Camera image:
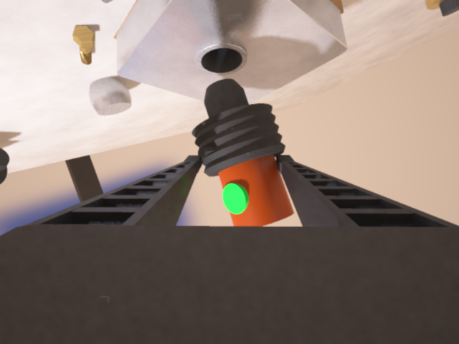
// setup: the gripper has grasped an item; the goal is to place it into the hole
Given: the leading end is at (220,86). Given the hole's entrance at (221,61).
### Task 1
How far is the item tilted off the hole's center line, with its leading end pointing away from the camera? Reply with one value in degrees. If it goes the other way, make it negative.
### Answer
-6
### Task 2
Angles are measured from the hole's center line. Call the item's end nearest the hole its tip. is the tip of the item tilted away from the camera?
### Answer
no
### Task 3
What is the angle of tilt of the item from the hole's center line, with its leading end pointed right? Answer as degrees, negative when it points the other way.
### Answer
-12
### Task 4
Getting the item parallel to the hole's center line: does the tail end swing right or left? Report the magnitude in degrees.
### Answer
12° left
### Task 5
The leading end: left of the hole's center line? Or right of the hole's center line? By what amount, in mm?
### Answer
2.4 mm left
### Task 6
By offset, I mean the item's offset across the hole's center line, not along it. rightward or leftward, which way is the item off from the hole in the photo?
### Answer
leftward
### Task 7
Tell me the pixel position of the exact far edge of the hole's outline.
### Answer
(222,72)
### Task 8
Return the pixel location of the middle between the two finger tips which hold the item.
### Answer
(238,160)
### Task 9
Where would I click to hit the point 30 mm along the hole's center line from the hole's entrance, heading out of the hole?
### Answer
(225,100)
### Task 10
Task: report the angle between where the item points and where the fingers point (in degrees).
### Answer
70
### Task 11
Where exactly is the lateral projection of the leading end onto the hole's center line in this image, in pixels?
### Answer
(224,86)
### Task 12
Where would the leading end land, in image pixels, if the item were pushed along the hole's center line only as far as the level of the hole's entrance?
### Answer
(218,61)
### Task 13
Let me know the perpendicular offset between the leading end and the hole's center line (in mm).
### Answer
2.4
